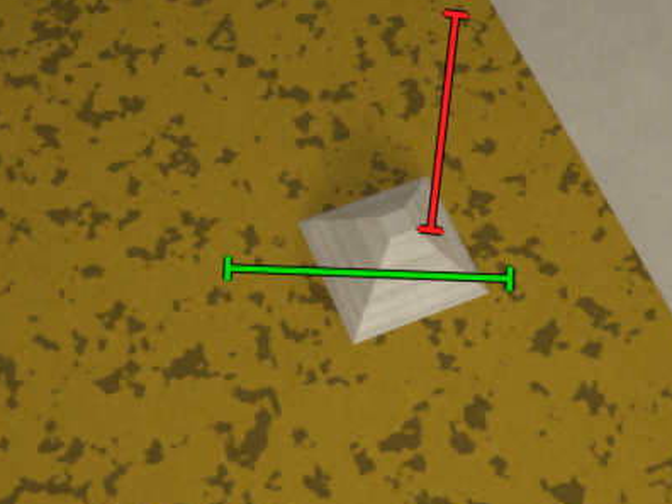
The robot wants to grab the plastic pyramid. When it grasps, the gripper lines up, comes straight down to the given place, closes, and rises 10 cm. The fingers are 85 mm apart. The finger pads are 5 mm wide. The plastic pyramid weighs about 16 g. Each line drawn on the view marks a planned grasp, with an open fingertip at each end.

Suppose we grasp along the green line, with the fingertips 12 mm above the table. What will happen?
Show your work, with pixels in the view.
Open fingertips: [227, 268] and [509, 278]
Way in: clear.
The fingers overlap it by 6 mm from their tips.
They meet a corner or a slope.
That's too steep for friction to hold.
Answer: It slips out of the fingers as they lift.
